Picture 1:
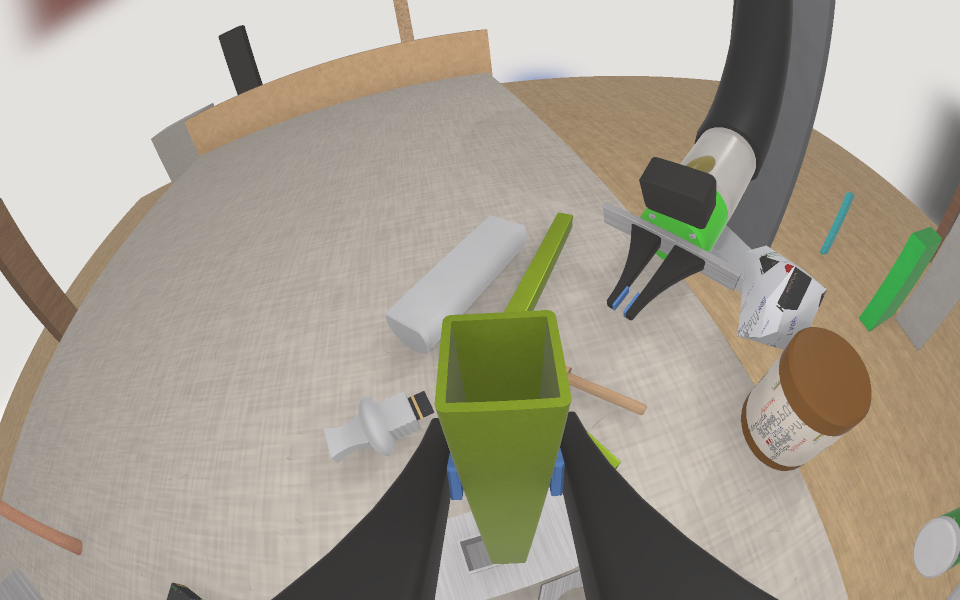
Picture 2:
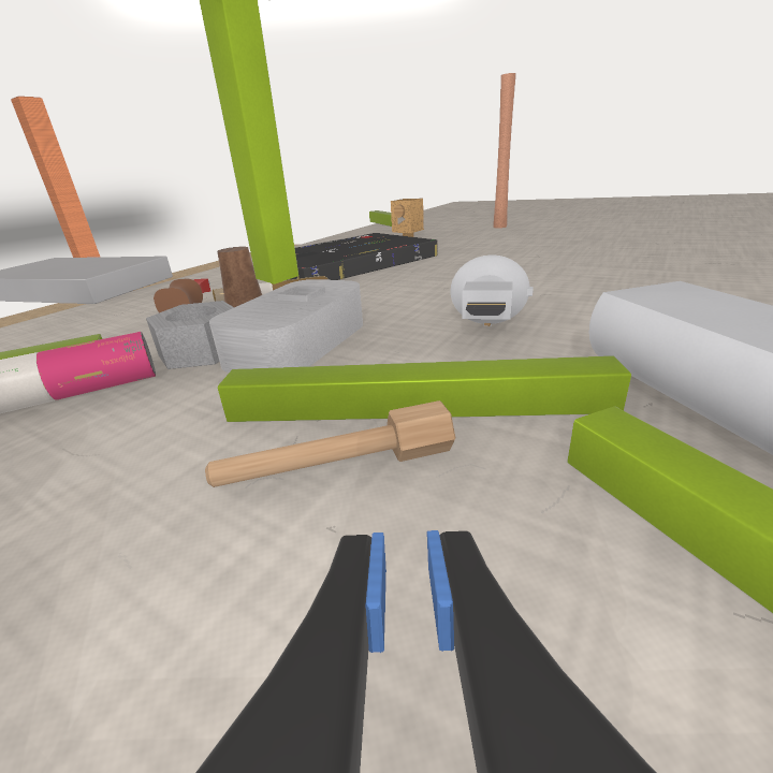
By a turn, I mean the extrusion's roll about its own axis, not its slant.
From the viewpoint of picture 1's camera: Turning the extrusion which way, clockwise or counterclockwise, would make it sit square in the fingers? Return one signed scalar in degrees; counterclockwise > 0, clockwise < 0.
0
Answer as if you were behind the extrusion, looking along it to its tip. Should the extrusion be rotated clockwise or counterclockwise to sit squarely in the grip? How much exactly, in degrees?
0 deg
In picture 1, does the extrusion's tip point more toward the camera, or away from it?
Away
